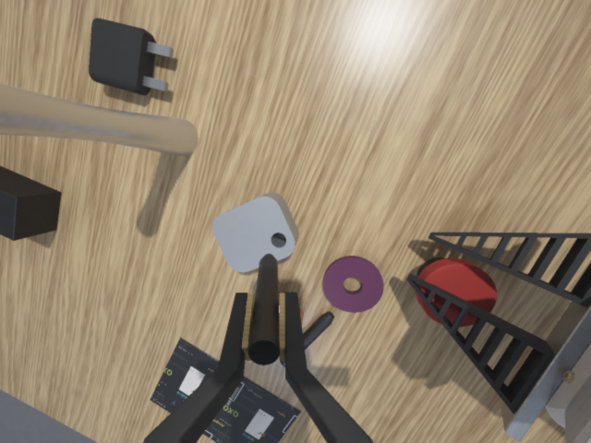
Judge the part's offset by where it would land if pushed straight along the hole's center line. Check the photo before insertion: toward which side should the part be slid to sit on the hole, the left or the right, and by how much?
The left, 2.4 mm
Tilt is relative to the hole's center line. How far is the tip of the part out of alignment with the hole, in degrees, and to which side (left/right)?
12 degrees, left
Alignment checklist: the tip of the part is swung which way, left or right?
left
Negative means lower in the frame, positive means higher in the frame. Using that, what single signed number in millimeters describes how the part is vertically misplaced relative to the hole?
+2.0 mm
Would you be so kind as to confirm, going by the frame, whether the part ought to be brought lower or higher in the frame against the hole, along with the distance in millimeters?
Lower, 2.0 mm
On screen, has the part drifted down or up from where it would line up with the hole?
Up
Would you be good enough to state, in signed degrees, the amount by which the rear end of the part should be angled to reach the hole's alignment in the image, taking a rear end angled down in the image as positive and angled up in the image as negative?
-5°
